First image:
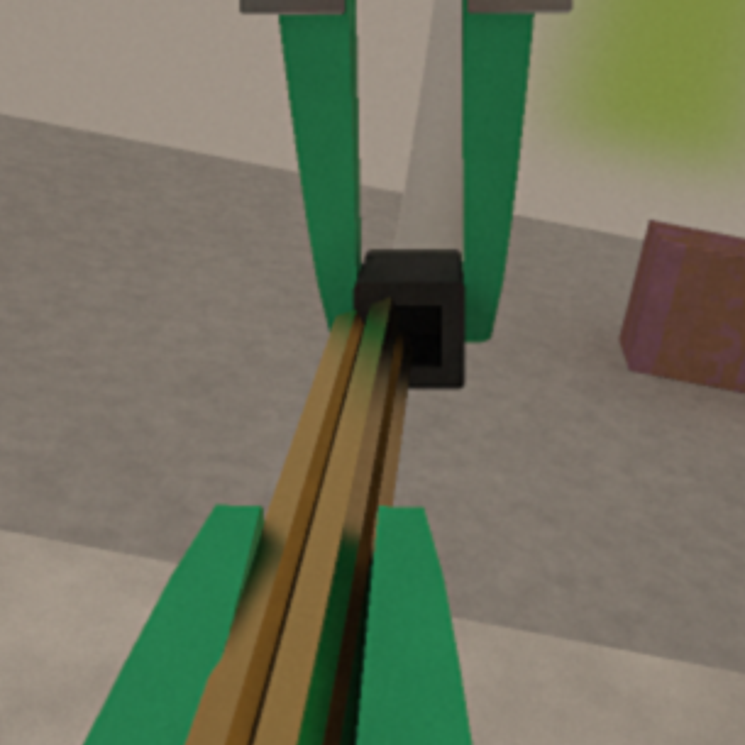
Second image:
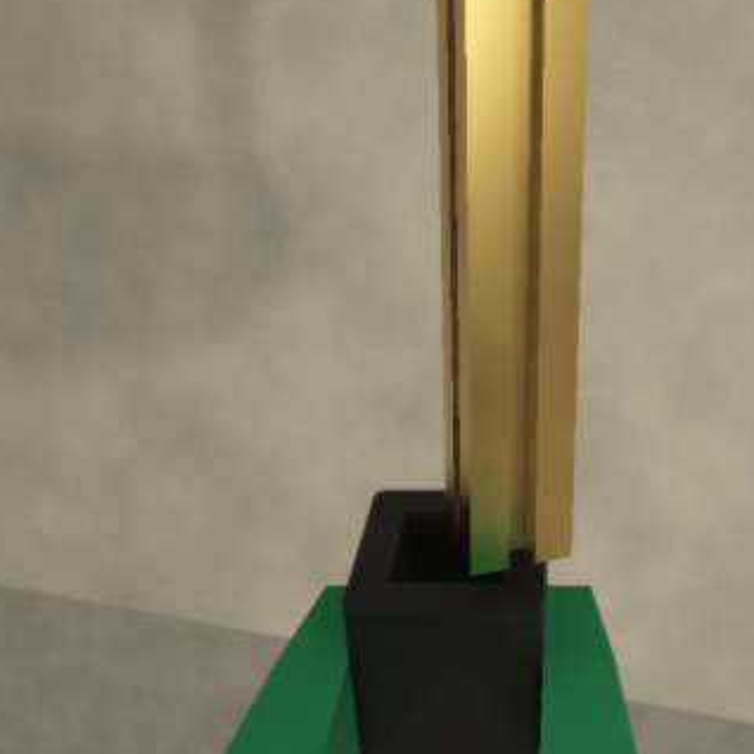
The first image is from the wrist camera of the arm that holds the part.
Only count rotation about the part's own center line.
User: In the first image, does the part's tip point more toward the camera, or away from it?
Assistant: away
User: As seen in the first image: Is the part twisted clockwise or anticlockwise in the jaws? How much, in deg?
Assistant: anticlockwise, 21.1°
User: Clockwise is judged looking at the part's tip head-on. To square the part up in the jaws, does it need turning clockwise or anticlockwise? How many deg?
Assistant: anticlockwise, 21.1°
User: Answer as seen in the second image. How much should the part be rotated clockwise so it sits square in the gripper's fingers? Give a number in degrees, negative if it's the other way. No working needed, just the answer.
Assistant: 21.1
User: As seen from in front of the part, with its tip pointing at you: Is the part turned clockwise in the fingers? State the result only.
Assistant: yes
